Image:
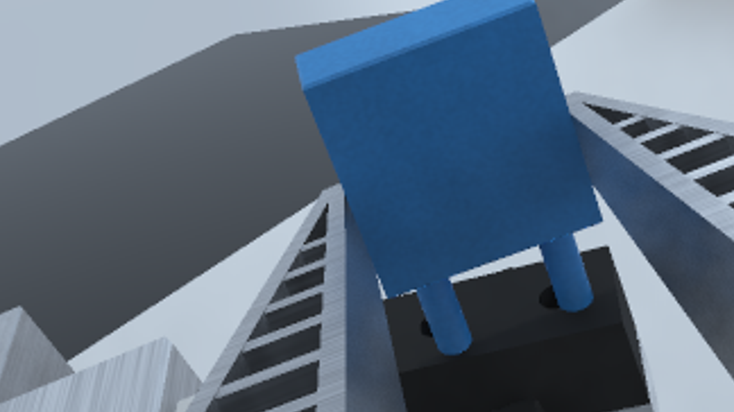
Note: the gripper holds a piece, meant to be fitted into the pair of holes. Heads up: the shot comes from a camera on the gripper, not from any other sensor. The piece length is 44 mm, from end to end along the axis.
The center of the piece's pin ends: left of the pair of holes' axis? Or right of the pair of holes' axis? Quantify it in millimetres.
right, 1.7 mm
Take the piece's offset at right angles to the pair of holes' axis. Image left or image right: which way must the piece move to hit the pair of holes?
Image left
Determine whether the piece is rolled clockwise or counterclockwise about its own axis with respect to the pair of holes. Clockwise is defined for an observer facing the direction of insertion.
counterclockwise
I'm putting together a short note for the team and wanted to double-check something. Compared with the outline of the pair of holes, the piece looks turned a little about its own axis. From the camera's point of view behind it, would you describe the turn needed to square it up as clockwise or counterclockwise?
Clockwise
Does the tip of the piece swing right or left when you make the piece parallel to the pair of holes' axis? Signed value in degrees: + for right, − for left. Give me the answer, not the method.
1
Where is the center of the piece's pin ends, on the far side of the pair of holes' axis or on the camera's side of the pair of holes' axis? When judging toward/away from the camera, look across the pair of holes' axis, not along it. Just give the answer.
camera's side
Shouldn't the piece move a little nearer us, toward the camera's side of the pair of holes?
No
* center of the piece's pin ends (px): (516, 324)
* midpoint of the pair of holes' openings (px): (496, 310)
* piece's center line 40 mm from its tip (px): (422, 61)
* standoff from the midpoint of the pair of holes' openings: 0.9 mm
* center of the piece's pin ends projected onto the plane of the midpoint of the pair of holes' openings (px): (518, 329)
